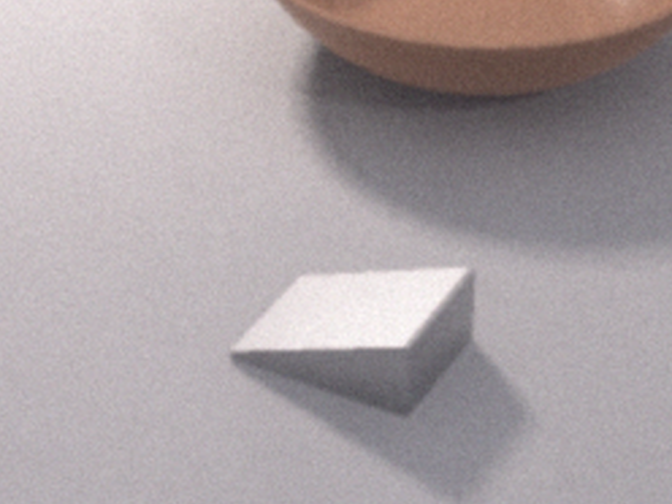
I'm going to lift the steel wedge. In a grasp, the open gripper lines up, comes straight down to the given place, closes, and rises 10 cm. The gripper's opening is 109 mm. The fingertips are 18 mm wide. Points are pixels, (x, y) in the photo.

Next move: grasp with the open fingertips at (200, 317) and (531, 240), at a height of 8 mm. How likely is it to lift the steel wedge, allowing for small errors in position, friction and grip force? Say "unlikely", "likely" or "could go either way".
unlikely
